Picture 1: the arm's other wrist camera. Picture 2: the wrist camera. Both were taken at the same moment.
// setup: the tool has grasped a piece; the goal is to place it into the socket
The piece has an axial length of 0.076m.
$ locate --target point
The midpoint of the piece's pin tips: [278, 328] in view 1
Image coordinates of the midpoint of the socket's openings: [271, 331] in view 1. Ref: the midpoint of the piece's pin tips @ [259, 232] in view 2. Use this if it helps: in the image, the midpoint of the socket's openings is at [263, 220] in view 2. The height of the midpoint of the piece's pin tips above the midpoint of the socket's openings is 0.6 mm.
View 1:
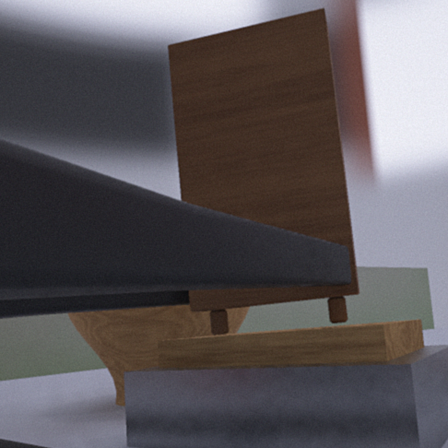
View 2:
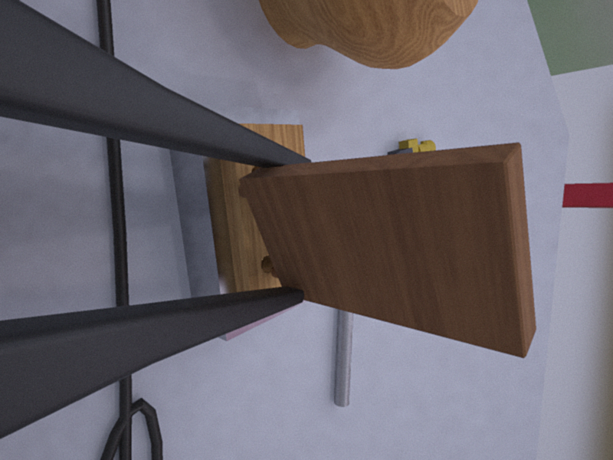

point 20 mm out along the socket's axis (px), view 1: [265, 254]
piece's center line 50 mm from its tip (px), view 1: [258, 131]
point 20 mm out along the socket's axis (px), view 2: [309, 222]
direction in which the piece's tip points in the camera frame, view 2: [-0.71, -0.05, 0.70]
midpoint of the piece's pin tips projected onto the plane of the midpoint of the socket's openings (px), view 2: [258, 232]
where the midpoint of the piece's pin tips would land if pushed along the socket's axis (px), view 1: [278, 331]
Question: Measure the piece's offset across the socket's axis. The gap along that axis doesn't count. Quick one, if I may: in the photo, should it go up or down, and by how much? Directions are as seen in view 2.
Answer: Up, 4 mm
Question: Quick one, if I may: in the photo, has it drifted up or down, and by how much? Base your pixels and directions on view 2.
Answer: Down, 4 mm
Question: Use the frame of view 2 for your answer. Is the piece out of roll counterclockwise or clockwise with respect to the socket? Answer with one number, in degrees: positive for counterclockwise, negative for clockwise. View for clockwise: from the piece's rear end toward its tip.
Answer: 18
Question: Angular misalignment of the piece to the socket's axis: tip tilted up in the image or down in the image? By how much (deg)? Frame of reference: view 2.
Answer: 0°
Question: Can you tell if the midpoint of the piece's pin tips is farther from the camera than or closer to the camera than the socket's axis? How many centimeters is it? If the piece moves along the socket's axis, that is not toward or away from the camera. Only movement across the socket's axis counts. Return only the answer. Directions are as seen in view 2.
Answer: closer, 0.2 cm
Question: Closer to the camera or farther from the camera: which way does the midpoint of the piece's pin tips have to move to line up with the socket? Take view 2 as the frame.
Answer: farther
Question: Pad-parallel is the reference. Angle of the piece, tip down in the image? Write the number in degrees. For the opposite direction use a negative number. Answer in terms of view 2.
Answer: 0
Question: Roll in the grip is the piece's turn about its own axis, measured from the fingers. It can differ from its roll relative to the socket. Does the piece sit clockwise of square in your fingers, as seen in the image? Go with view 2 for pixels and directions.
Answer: No
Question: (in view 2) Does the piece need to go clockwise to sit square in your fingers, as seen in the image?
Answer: Yes
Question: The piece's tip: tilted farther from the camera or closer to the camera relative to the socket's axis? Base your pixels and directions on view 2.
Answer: farther
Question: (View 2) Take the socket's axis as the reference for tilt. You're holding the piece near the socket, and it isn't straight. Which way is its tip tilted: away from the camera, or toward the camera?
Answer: away
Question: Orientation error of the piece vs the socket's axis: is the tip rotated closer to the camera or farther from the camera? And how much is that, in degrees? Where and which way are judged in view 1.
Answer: farther, 1°
